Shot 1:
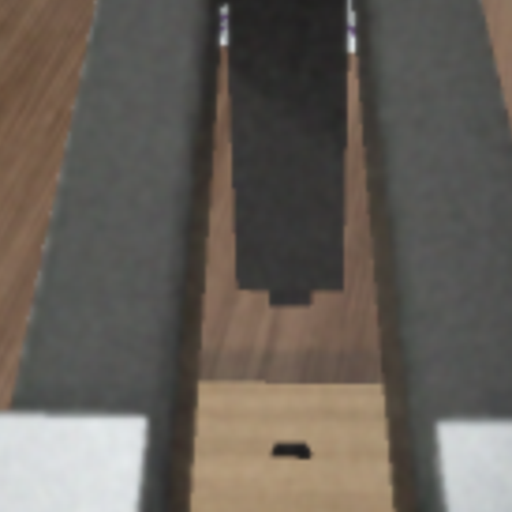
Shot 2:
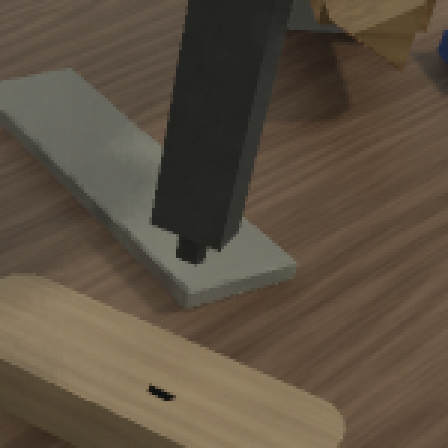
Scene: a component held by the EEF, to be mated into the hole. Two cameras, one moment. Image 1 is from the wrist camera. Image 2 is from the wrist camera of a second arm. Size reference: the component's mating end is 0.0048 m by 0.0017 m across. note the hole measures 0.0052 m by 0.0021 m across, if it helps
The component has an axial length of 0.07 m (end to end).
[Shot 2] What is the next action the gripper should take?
It's lined up and straight, so guide it straight in.
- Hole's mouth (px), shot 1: (291, 450)
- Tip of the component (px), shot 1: (289, 300)
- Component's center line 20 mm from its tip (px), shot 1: (288, 168)
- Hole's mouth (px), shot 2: (161, 393)
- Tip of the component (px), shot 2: (188, 259)
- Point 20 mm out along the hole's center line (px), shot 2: (180, 297)
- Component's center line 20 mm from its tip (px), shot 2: (212, 139)
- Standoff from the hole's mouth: 27.1 mm
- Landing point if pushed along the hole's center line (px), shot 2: (161, 393)
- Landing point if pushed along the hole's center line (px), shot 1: (291, 450)
